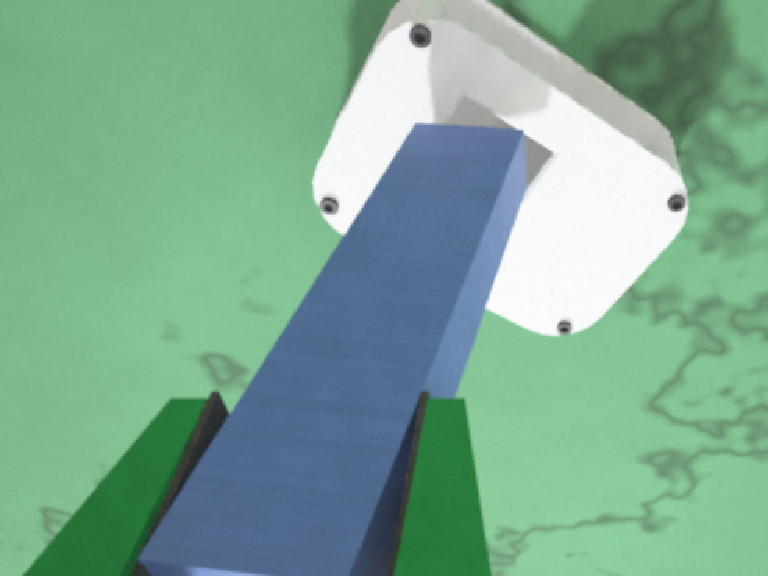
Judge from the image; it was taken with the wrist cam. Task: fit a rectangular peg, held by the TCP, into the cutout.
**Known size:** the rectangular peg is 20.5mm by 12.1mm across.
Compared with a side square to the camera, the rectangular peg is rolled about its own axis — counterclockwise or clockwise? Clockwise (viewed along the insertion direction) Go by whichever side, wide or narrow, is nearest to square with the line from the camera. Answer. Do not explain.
counterclockwise
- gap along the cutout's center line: 7.6 mm
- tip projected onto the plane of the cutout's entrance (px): (474, 137)
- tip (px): (472, 156)
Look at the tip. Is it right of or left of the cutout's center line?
left
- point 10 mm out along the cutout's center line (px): (491, 176)
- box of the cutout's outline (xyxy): [433, 96, 554, 199]
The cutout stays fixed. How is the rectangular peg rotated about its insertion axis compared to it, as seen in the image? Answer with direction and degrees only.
counterclockwise 34.8 degrees
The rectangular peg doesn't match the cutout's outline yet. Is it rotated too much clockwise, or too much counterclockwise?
It's rotated too much counterclockwise.
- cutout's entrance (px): (494, 150)
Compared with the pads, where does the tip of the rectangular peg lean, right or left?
right
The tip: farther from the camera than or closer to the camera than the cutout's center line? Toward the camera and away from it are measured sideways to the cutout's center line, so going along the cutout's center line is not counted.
closer
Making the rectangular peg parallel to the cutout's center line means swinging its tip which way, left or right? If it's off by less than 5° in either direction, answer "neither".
left
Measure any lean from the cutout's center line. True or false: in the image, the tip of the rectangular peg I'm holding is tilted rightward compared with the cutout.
True
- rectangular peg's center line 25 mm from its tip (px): (438, 228)
